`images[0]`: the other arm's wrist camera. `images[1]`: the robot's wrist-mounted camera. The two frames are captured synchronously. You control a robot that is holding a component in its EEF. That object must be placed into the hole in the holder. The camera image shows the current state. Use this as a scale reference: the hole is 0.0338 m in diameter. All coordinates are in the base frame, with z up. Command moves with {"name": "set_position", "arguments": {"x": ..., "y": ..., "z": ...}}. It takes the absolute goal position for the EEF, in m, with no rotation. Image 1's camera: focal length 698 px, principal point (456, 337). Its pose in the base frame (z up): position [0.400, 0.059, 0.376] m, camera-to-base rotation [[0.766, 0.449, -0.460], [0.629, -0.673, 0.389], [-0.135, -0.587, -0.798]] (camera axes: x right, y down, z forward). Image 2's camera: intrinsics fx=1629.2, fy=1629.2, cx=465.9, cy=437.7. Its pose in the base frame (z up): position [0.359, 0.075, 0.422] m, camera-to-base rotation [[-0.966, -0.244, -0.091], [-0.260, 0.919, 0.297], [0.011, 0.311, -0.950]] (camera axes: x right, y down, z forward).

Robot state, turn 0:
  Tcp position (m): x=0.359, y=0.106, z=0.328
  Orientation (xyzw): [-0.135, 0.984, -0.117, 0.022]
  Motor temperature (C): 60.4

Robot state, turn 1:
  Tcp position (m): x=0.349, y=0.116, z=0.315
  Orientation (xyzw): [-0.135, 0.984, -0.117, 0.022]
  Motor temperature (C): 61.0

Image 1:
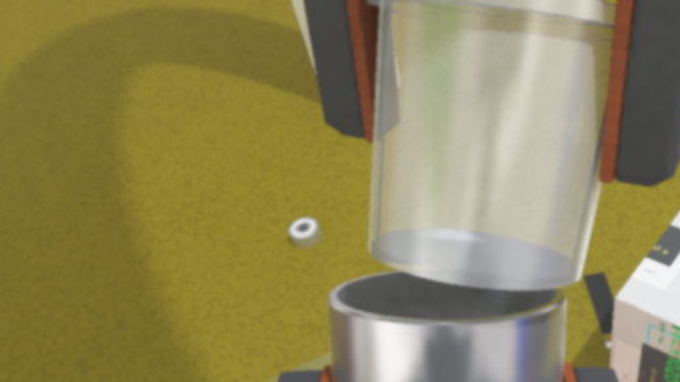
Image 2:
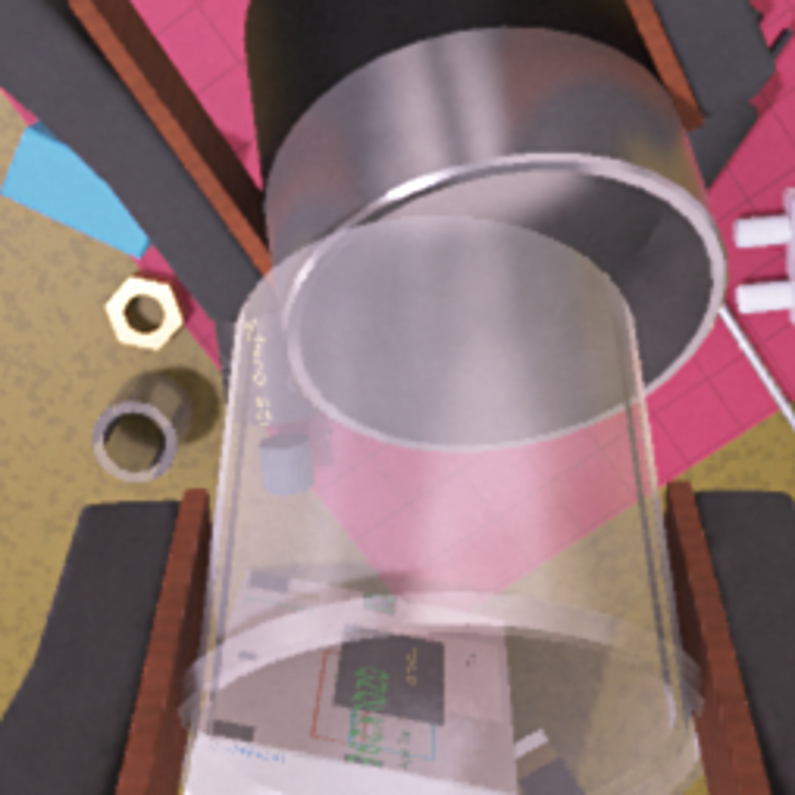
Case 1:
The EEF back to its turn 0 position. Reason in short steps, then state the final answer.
Now at x=0.349, y=0.116, z=0.315
Move by x=0.010, y=-0.010, z=0.013
x: 0.349 + 0.010 = 0.359
y: 0.116 - 0.010 = 0.106
z: 0.315 + 0.013 = 0.328
=> {"name": "set_position", "arguments": {"x": 0.359, "y": 0.106, "z": 0.328}}
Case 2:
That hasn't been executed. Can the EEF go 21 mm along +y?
{"name": "set_position", "arguments": {"x": 0.349, "y": 0.137, "z": 0.315}}
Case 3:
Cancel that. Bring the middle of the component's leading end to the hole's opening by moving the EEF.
{"name": "set_position", "arguments": {"x": 0.343, "y": 0.114, "z": 0.306}}
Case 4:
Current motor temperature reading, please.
61.0 C
